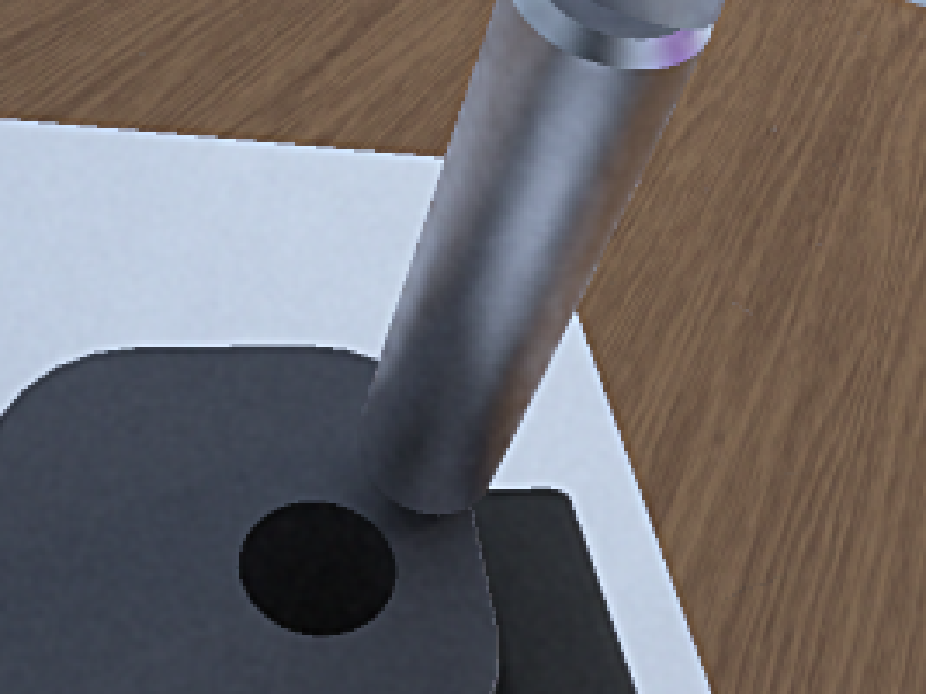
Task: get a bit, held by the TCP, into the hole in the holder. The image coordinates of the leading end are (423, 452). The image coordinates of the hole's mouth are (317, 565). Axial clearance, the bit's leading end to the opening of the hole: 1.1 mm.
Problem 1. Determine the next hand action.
Swing the bit's rear end 8 degrees left and 14 degrees to the far side, pivoting on its leading end. Move the bit 5 mm left and 7 mm to the near side. Then slide it straight in.
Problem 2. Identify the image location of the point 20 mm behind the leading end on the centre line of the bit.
(507, 245)
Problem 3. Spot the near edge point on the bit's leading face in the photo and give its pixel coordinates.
(420, 505)
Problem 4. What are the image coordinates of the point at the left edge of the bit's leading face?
(368, 442)
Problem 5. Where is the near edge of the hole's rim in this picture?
(310, 635)
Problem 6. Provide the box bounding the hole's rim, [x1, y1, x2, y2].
[239, 501, 396, 635]
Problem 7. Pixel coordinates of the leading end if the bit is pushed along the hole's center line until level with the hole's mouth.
(422, 466)
